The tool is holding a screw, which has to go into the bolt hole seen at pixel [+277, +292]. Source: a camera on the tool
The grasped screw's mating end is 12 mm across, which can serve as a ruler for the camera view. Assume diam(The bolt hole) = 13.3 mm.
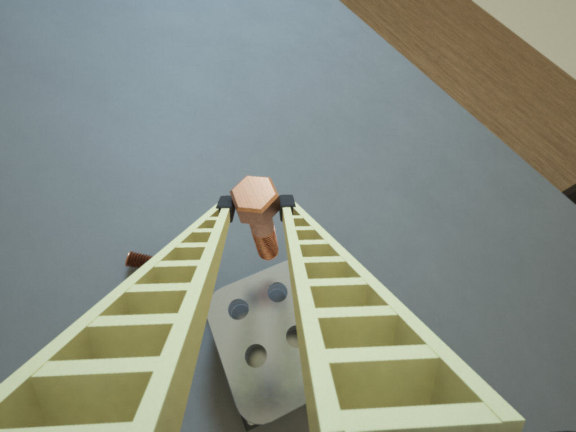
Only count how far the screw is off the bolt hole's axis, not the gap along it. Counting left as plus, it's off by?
5.4 mm

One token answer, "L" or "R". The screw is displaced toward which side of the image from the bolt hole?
L

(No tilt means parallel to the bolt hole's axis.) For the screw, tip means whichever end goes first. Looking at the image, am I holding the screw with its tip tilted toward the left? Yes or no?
No

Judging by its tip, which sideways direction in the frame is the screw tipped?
Right

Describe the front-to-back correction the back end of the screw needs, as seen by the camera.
Leaning toward the camera

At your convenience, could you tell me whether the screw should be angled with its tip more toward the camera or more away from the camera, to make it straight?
Away

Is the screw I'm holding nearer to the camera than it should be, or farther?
It's farther than it should be.
